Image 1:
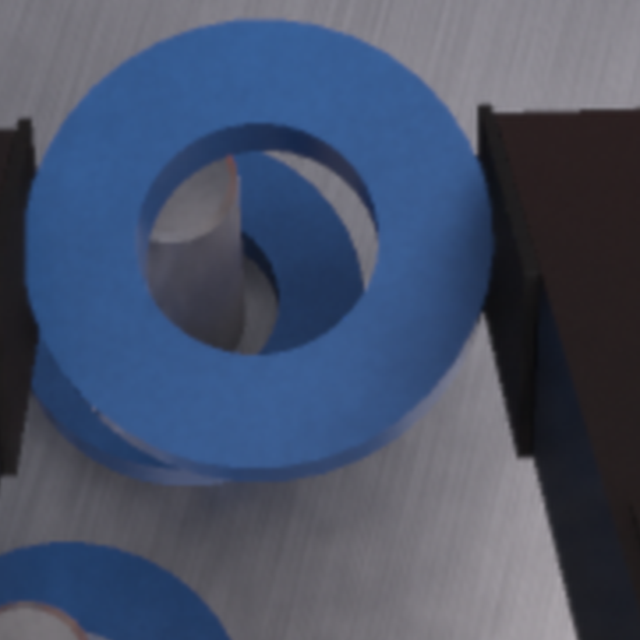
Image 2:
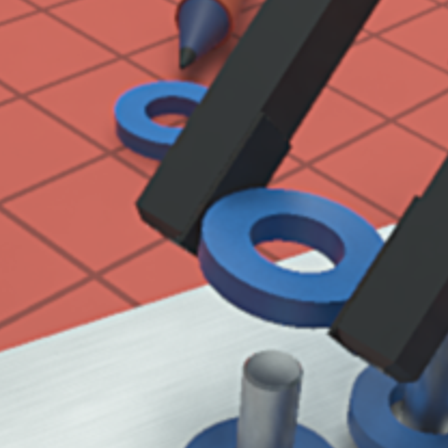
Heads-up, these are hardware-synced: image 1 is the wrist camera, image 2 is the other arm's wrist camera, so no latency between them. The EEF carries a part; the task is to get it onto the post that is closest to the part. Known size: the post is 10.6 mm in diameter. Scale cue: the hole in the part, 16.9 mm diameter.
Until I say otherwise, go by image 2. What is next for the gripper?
Tilt the part's top 6° left and 2° closer to the camera, pivoting on its leading end. Shift the part 13.5 mm closer to the camera. Then guide it straight on.
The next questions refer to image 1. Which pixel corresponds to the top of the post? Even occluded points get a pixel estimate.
(170, 177)
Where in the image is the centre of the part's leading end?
(262, 261)
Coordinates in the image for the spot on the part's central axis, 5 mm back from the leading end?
(258, 241)
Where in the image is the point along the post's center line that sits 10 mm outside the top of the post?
(163, 124)
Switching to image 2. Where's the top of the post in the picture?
(273, 367)
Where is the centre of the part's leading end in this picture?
(291, 270)
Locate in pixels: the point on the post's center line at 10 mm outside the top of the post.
(277, 323)
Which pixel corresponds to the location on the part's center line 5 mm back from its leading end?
(296, 247)
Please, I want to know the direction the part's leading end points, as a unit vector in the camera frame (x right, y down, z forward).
[-0.22, 0.73, 0.65]
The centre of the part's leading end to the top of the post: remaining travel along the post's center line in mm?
10.9 mm
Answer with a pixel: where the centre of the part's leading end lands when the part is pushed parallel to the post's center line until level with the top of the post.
(285, 318)
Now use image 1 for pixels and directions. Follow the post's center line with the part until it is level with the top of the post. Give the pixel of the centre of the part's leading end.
(264, 312)
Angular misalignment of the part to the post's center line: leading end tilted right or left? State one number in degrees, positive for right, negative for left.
4
